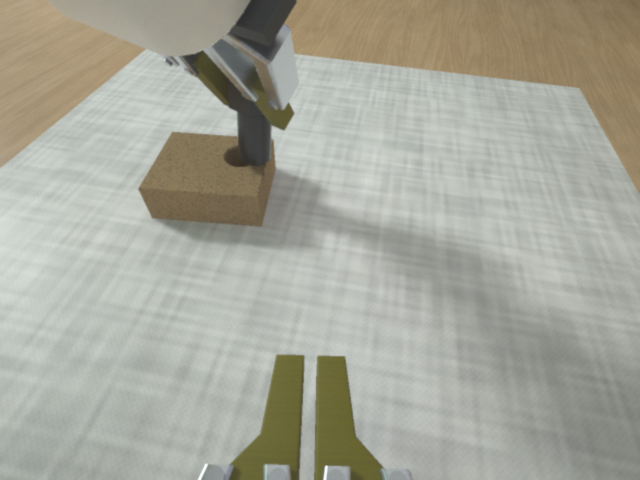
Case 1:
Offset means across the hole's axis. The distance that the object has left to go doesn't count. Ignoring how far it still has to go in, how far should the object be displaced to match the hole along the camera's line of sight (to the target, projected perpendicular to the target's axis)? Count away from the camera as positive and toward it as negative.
+8 mm
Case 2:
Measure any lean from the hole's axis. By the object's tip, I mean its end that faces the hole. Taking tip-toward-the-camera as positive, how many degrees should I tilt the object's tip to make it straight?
-5 degrees
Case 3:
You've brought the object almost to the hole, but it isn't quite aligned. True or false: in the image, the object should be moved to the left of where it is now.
True
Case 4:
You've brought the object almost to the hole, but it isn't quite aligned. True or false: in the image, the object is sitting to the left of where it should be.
False
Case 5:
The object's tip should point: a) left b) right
b
